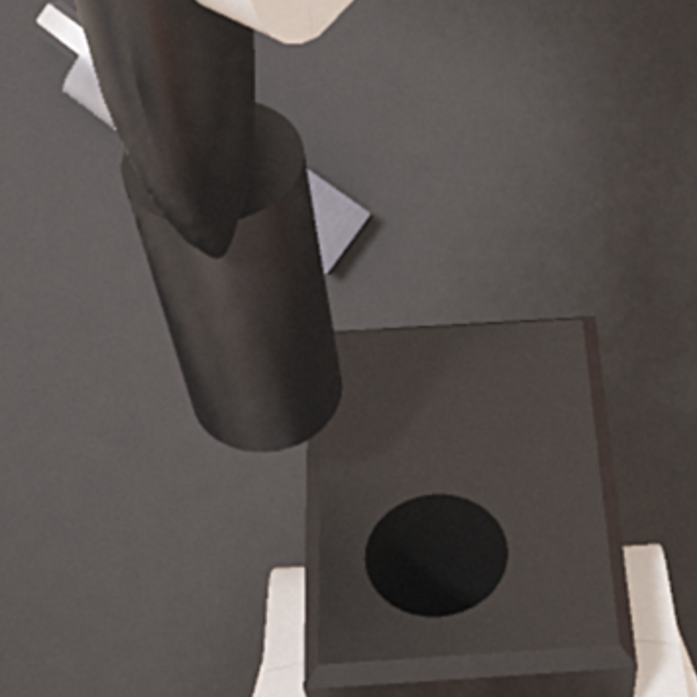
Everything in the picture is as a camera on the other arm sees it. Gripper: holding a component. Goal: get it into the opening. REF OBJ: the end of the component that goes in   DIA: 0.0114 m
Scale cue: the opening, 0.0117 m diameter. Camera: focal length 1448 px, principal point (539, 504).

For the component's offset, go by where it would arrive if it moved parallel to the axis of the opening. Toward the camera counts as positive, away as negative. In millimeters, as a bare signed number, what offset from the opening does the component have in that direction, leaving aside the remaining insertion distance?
-10

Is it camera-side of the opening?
No.
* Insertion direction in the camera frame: [0.00, 0.54, 0.84]
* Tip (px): (268, 395)

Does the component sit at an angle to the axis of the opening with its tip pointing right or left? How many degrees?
0.9° left
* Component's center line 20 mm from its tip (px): (224, 205)
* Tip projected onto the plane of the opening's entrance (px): (291, 483)
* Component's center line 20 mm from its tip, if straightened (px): (219, 209)
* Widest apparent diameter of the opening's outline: 144 px
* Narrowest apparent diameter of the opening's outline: 122 px
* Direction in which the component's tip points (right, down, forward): [-0.01, 0.56, 0.83]
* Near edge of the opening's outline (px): (450, 615)
